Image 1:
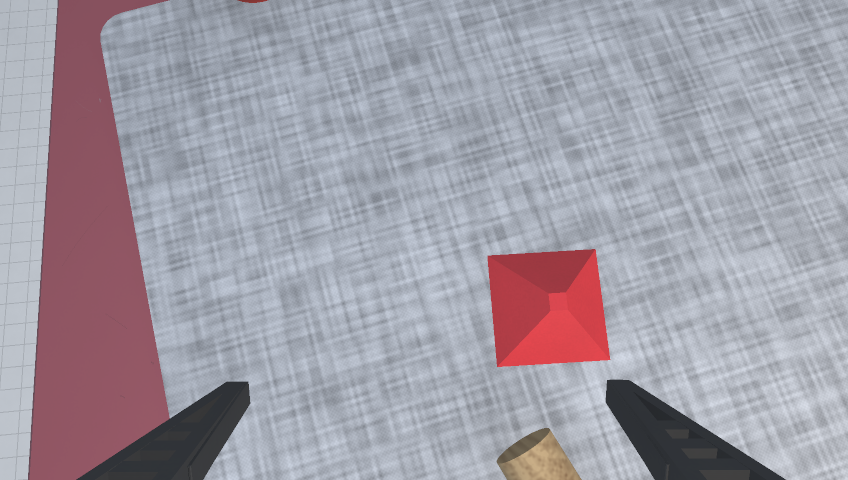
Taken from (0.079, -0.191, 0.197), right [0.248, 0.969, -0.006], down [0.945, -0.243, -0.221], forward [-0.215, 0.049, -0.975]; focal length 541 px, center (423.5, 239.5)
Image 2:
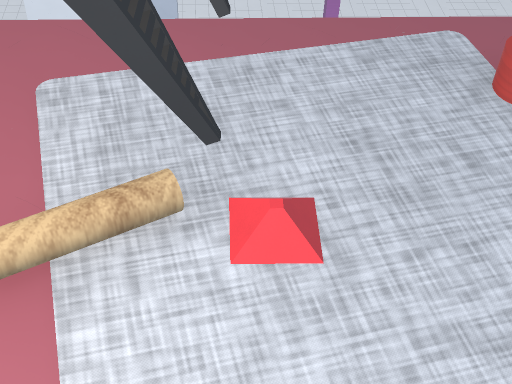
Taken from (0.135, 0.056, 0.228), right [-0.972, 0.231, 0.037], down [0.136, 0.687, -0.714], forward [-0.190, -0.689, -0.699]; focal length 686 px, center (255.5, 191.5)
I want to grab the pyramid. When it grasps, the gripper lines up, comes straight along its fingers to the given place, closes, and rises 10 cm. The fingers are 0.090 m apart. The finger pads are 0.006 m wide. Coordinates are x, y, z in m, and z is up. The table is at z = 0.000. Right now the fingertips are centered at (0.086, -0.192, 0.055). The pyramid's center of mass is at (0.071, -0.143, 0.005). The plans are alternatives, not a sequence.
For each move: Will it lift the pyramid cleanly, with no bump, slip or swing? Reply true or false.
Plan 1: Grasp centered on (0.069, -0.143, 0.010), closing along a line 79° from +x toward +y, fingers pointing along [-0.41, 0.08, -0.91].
false
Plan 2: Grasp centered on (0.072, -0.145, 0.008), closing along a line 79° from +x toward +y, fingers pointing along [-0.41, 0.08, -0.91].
false
